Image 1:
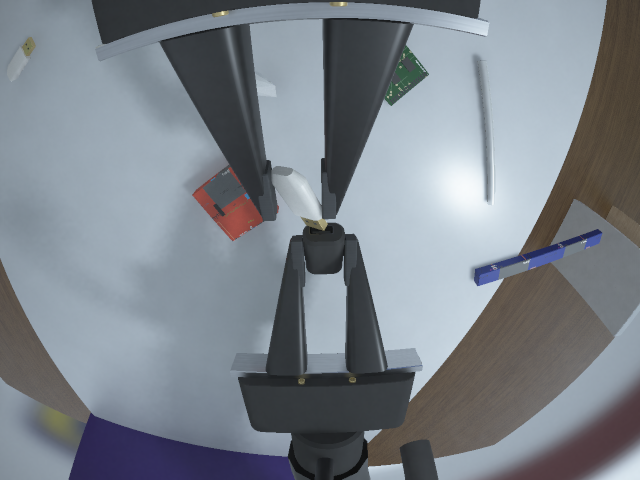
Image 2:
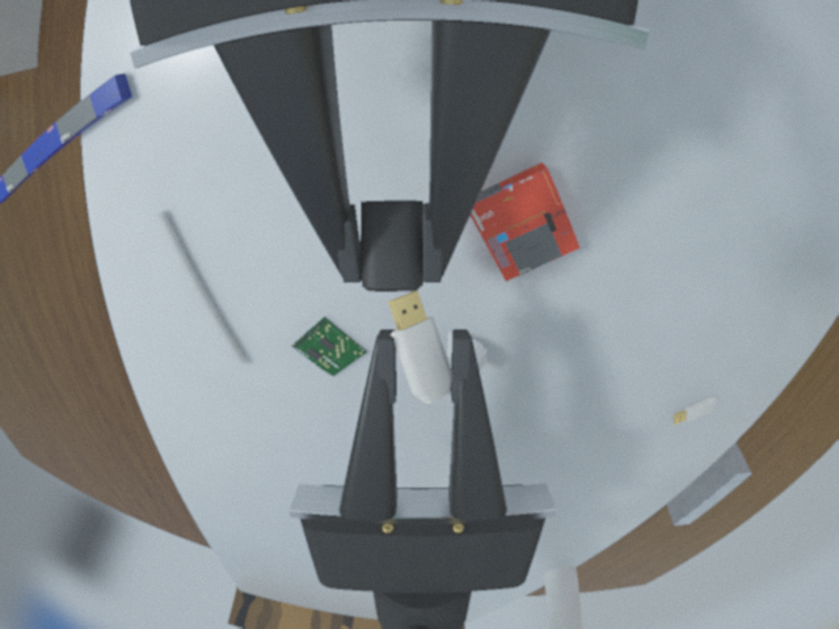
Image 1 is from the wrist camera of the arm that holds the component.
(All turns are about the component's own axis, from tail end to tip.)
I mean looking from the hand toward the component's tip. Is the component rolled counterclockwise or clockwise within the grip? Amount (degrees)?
31° clockwise
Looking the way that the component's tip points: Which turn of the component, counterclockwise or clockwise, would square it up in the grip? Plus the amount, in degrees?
31° counterclockwise
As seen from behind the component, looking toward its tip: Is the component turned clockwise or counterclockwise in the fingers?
Clockwise
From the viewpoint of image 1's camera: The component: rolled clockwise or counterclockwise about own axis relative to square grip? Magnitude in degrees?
31° clockwise
